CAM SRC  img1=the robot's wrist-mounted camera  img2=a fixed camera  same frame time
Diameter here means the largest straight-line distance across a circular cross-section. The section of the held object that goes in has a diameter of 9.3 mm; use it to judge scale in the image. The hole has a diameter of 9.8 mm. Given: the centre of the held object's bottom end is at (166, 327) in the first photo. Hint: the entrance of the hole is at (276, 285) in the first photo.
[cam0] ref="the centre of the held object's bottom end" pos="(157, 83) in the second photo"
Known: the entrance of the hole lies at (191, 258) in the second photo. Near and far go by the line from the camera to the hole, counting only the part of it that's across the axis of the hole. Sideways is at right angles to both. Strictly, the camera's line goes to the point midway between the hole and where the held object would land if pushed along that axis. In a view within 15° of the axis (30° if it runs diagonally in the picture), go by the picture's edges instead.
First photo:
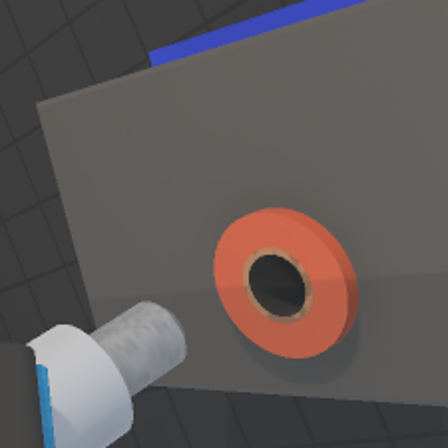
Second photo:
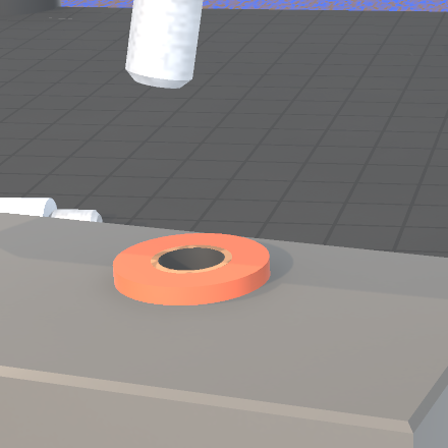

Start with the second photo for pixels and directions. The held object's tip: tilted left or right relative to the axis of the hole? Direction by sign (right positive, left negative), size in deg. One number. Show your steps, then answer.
Tip at (157, 83)
10 mm back along its center line: (167, 11)
If it were straight, that would be at (152, 11)
The difference has a component of 14.7 px right
At about 7.36 px/mm, that's 14.7 / 7.36 = 2.0 mm
Its back end leans asin(2.0 / 10) = 12° that way, so its tip points left
So: -12
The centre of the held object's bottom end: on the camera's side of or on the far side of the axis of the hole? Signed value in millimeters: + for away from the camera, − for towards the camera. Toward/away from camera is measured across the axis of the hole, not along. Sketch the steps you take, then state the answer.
The second photo: tip at (157, 83), hole at (191, 258)
The first photo: tip at (166, 327), hole at (276, 285)
Let g be the gap along the axis, d the offset away from the second photo's camera, and s the offset to the right in the second photo
s ≈ -2.9 mm
In the second photo it looks 24.7 mm out along the axis: 0.94 g + 0.34 d = 24.7
In the first photo it looks -1.4 mm across the axis (down is positive): 0.99 d + 0.14 s = -1.4
Solving: g = 26.6 mm, d = -1.0 mm
So: -1.0
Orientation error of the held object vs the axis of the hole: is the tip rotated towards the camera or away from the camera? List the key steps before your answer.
Tip at (157, 83)
10 mm back along its center line: (167, 11)
If it were straight, that would be at (152, 11)
The difference has a component of 1.1 px away from the camera
At about 1.39 px/mm, that's 1.1 / 1.39 = 0.8 mm
Its back end leans asin(0.8 / 10) = 5° that way, so its tip points towards the camera
So: towards
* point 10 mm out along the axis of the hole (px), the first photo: (235, 306)
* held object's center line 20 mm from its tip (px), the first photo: (52, 403)
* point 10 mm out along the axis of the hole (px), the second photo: (186, 194)
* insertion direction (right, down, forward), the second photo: [0.01, 0.93, 0.38]
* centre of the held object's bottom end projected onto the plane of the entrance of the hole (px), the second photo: (171, 262)
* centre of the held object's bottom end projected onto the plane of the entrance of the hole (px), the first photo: (284, 270)
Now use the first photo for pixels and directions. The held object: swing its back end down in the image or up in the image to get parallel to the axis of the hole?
up
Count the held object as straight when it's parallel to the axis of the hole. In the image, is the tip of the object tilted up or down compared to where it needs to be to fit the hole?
up
